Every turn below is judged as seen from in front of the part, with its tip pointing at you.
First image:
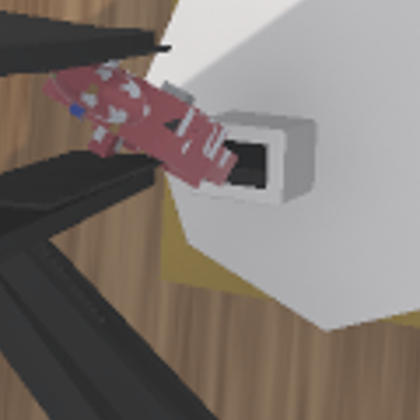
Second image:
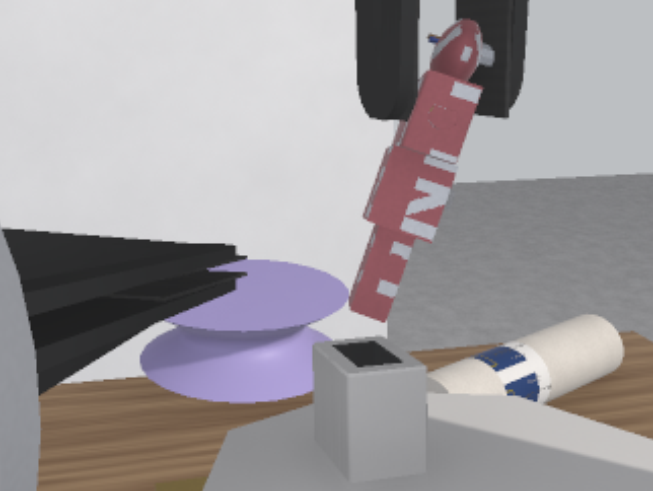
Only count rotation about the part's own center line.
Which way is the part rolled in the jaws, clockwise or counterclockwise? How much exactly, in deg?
Counterclockwise, 23.2°
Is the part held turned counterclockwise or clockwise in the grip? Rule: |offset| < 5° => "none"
Counterclockwise
